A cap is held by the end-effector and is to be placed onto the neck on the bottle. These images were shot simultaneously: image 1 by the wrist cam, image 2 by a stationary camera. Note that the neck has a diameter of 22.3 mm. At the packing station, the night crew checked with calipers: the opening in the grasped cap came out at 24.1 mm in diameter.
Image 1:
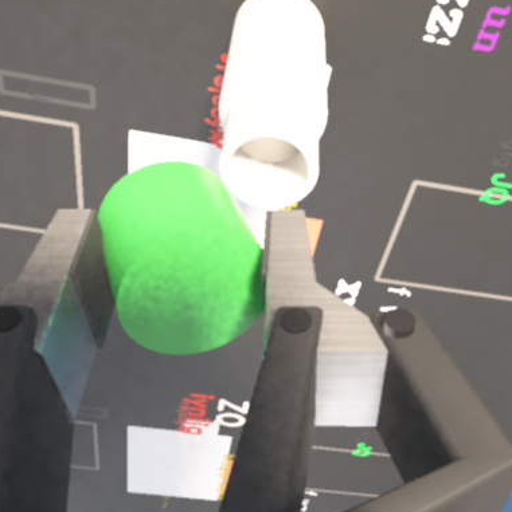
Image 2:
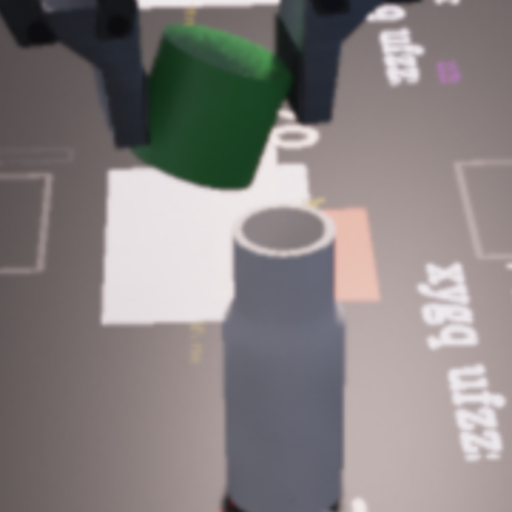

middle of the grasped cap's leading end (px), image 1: (168, 221)
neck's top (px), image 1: (268, 170)
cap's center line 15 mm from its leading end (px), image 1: (185, 263)
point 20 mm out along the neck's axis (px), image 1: (264, 229)
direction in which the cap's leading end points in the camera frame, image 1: [-0.37, -0.59, 0.72]
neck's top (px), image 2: (283, 228)
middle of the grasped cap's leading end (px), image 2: (190, 162)
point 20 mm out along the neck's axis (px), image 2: (283, 146)
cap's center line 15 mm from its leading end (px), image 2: (213, 96)
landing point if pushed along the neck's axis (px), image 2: (192, 238)
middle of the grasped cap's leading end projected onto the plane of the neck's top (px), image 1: (181, 167)
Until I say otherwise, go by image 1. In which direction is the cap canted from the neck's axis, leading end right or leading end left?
left
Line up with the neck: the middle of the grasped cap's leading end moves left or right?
right
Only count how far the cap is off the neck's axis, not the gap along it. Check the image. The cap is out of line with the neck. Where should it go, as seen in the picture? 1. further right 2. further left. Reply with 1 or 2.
1
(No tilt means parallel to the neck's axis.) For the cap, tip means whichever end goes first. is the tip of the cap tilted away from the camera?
yes
